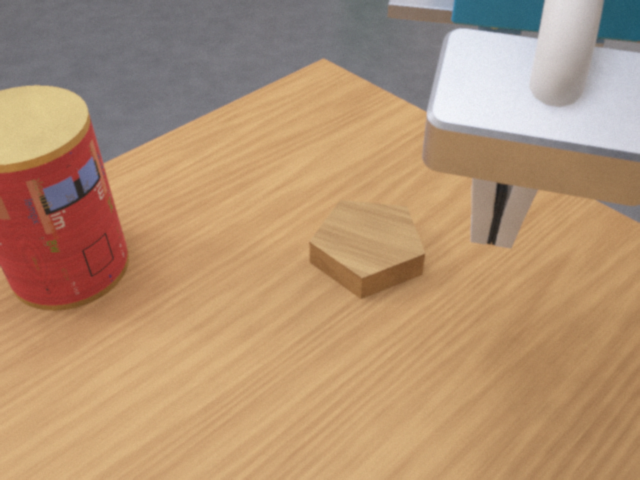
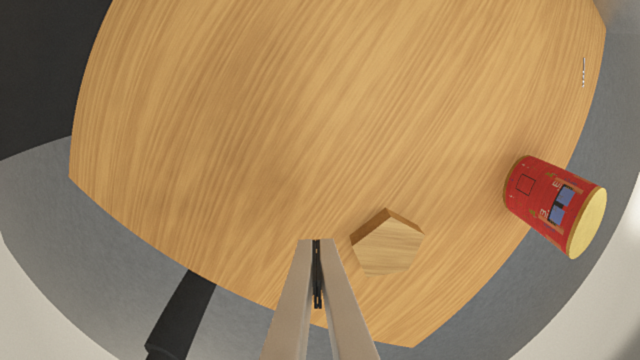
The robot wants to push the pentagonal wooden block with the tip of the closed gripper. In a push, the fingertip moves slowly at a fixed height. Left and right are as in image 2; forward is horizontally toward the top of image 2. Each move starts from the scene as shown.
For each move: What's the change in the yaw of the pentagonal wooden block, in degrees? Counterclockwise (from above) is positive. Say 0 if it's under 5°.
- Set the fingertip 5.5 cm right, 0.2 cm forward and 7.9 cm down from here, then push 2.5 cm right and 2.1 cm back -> -26
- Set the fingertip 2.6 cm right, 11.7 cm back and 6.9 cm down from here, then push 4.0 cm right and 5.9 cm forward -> 8
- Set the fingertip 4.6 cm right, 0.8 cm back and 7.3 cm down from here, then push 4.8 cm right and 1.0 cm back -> -39
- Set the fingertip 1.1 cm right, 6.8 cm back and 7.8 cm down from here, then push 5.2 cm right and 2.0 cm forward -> -24
